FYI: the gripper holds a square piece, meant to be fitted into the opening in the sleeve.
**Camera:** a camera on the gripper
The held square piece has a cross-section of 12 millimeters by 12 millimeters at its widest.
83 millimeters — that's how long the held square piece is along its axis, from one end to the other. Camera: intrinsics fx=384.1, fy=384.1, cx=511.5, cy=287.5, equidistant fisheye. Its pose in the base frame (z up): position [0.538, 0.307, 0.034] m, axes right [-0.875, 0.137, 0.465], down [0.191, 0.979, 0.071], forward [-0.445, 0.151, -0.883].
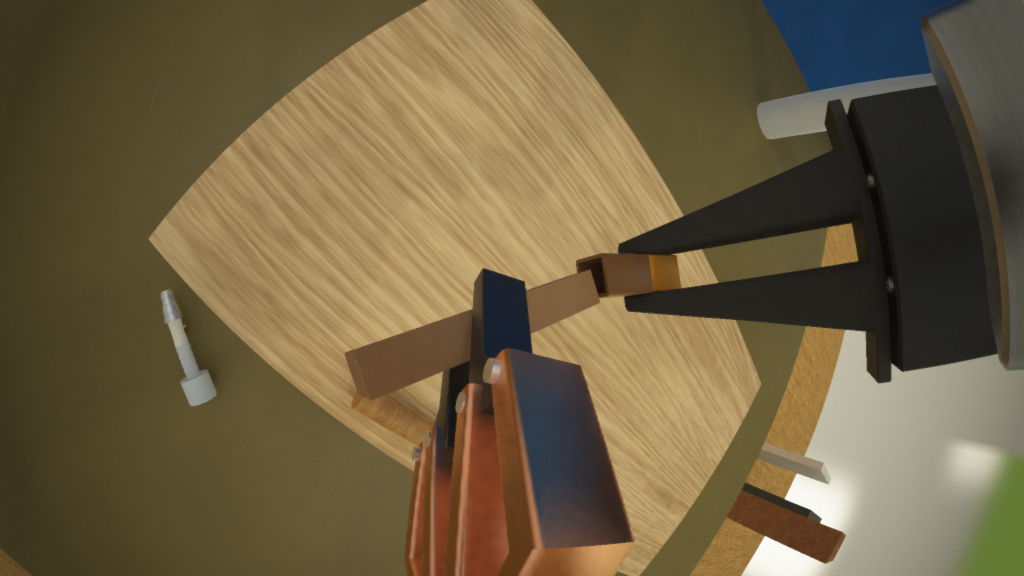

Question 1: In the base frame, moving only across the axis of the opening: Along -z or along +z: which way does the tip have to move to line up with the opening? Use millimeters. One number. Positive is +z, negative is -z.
-1
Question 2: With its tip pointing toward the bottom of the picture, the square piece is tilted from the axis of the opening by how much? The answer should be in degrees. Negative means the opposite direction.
-12.2
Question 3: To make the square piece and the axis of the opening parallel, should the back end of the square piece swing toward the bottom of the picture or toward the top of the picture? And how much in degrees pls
Up, 12.2°
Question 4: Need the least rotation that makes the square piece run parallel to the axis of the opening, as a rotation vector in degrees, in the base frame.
[2, 6, -12]
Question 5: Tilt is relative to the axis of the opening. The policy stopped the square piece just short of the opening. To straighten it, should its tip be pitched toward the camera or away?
Its tip should be pitched toward the camera.
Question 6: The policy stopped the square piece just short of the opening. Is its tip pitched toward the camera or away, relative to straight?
Its tip is pitched away from the camera.
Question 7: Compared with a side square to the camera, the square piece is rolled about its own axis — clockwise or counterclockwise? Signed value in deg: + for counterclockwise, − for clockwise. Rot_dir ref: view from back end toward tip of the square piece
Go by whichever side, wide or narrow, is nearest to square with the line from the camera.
-6.1
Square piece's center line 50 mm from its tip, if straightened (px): (453, 296)
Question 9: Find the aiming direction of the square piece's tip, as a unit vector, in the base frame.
[-0.98, -0.06, -0.18]
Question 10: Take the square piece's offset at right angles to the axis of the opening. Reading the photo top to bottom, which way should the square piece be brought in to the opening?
Toward the top
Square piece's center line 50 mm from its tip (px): (466, 334)
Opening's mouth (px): (591, 277)
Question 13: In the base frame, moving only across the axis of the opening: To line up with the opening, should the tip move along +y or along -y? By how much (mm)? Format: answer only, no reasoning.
-y, 4 mm
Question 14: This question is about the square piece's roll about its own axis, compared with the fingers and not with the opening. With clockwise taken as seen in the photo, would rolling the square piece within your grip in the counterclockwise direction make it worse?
No
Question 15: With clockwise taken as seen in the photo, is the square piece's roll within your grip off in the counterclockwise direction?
No
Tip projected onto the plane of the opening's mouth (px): (592, 288)
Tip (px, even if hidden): (584, 288)
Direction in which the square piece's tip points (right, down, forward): [0.77, -0.25, 0.59]
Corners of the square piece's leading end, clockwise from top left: (569, 276), (590, 270), (599, 301), (577, 305)
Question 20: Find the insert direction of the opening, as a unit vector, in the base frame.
[-0.99, 0.15, -0.07]
